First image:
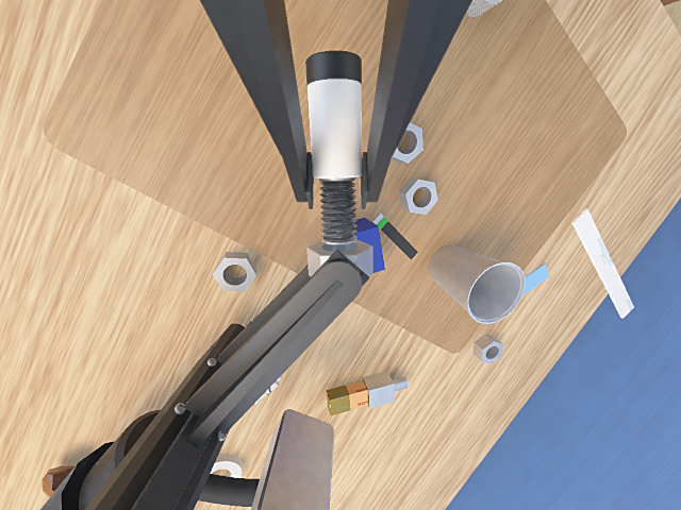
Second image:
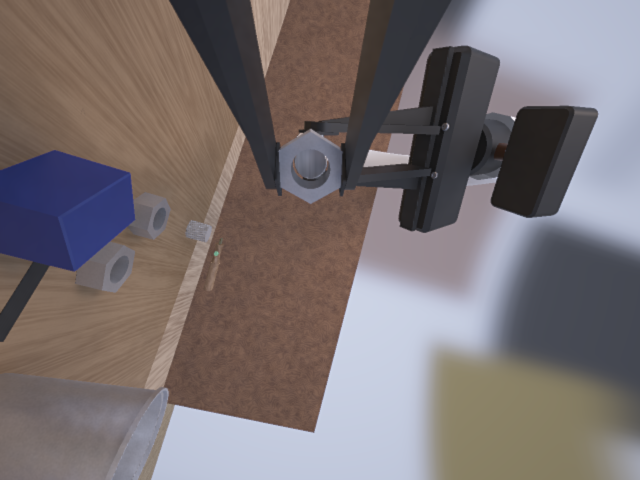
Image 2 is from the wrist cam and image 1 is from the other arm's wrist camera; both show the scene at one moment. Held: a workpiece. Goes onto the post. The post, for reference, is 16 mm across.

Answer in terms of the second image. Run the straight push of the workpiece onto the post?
Yes. It's lined up and straight, so guide it straight on.
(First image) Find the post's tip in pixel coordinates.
x=339, y=240
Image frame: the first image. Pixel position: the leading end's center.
x=339, y=246
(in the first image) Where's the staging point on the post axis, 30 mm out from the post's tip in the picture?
x=341, y=301
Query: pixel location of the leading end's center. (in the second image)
x=310, y=163
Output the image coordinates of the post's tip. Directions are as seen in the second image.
x=310, y=162
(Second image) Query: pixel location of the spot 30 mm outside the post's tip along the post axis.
x=310, y=177
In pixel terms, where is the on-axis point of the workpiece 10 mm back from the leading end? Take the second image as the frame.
x=310, y=167
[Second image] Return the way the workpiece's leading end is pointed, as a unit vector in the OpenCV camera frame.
[-0.03, -0.44, 0.90]
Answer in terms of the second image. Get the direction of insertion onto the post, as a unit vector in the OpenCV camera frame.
[-0.03, -0.44, 0.90]
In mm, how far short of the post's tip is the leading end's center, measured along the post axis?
2.6 mm
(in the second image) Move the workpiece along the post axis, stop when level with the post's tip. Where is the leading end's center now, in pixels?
x=310, y=162
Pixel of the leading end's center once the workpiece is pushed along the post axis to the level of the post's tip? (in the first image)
x=339, y=240
